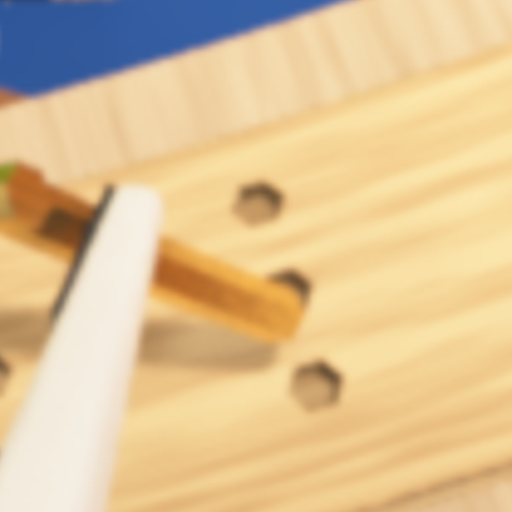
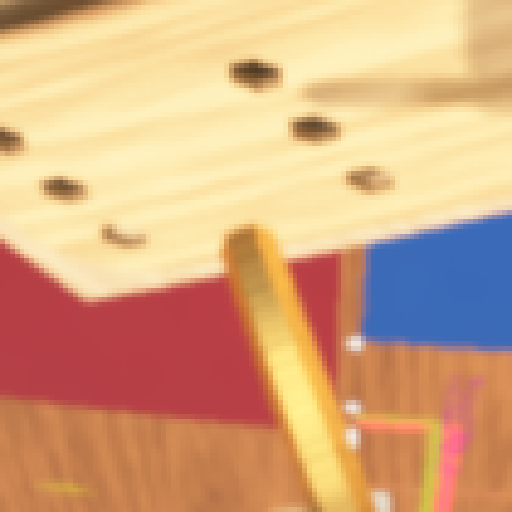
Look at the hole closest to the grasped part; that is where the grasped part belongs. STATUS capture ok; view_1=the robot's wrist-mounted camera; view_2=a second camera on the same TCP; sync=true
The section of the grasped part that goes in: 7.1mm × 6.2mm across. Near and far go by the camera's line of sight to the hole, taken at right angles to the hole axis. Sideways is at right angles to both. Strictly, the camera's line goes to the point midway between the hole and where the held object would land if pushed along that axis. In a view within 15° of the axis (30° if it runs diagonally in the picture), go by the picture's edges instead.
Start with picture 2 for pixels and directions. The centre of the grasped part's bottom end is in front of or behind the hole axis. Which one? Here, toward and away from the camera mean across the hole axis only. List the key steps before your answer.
Picture 2: tip at [245, 239], hole at [256, 75]
Picture 1: tip at [282, 317], hole at [315, 385]
Let g be the gap along the axis, d the offset away from picture 2's camera, and s the offset to the right in picture 2
s ≈ 0.8 mm
In picture 2 it looks 19.4 mm out along the axis: 0.84 g + 0.54 d = 19.4
In picture 1 it looks 2.0 mm across the axis (right is positive): 0.84 d - 0.54 s = 2.0
Solving: g = 21.2 mm, d = 2.9 mm
=> Behind
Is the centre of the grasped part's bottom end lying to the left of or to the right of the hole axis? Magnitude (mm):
Right, 0.8 mm
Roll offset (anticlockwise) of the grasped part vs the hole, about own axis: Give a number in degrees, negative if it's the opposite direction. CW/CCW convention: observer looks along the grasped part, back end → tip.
-17
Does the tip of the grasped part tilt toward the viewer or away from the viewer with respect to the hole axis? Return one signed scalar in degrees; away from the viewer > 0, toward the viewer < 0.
10
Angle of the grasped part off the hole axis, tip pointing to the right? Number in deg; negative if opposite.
-19
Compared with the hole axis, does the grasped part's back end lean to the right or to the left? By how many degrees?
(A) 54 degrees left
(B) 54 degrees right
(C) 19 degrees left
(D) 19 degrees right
D
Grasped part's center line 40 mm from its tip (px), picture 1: [67, 228]
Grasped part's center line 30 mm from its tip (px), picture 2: [320, 451]
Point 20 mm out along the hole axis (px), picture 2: [241, 217]
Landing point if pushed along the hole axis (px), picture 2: [260, 89]
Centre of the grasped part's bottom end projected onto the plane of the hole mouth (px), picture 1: [317, 363]
